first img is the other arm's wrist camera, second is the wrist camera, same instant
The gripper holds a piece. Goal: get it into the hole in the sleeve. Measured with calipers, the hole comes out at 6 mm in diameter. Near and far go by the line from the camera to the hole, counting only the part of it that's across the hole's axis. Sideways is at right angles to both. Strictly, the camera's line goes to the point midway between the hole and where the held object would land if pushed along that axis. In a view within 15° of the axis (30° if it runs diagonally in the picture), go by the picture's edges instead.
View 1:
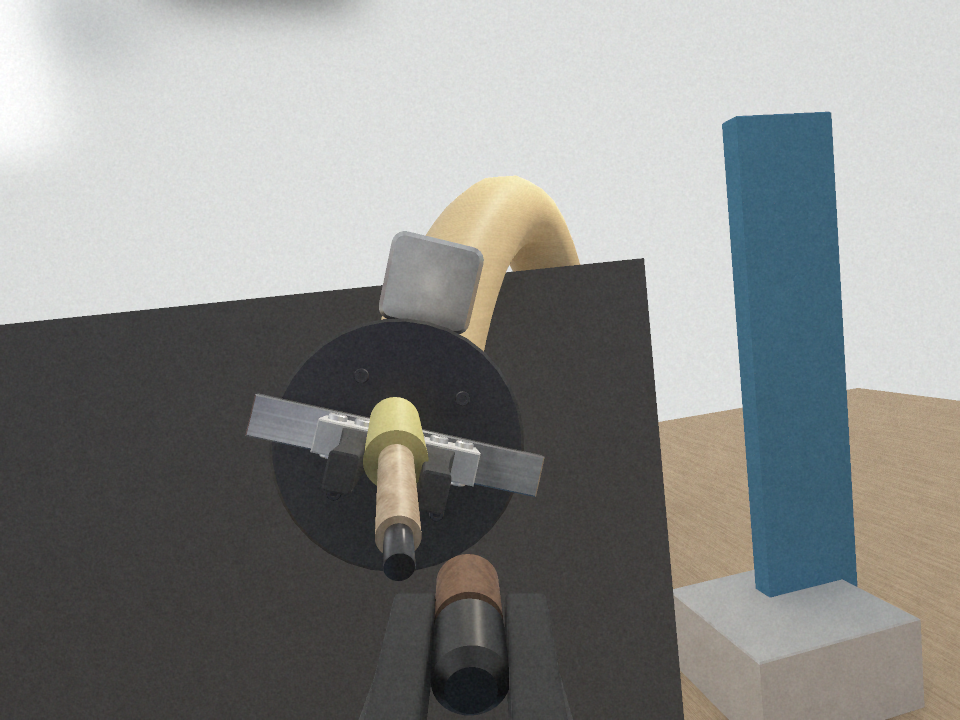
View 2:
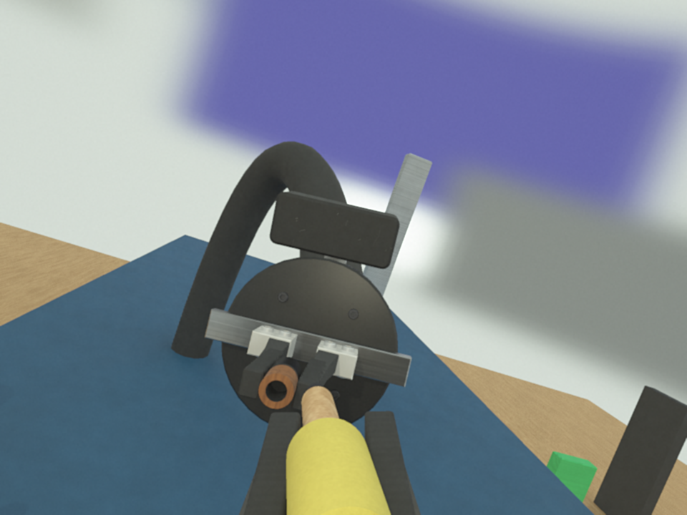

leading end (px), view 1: (399, 567)
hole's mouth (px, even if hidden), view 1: (467, 582)
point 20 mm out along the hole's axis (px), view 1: (465, 525)
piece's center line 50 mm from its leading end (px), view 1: (395, 451)
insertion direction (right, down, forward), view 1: [0.04, 0.20, -0.98]
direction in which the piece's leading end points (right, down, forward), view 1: [0.15, 0.24, -0.96]
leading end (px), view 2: (315, 391)
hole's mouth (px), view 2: (276, 391)
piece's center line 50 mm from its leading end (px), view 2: (330, 474)
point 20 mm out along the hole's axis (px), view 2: (263, 415)
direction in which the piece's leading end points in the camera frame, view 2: [-0.12, 0.02, 0.99]
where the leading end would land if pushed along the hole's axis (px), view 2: (315, 391)
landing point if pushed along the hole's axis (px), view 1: (398, 569)

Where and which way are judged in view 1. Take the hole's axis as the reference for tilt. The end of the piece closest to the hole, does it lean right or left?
It leans right.

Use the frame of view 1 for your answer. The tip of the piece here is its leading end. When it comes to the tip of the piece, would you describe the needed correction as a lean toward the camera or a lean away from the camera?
Toward

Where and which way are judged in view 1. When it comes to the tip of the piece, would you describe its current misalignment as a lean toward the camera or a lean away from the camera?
Away

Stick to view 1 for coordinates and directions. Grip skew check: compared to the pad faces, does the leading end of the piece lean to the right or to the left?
right

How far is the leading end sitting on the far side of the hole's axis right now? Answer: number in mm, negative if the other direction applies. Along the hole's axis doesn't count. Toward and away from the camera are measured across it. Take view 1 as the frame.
-2

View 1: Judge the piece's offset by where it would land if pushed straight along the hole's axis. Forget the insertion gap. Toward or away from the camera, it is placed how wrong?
Too much toward the camera

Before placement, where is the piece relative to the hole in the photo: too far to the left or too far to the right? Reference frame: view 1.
It's too far to the left.

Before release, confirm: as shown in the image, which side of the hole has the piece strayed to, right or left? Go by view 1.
Left

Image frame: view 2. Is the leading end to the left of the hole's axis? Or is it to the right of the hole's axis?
right

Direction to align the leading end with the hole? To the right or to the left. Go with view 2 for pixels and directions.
left

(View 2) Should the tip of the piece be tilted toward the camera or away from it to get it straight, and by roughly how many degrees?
Toward the camera, 3.1°

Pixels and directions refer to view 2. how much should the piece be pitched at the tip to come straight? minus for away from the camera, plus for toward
+3.1°
